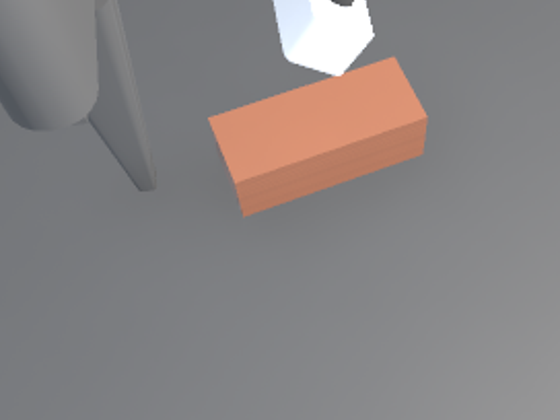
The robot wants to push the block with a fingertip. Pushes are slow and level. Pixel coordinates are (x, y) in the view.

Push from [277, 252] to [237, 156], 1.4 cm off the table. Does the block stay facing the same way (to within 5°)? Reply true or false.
false
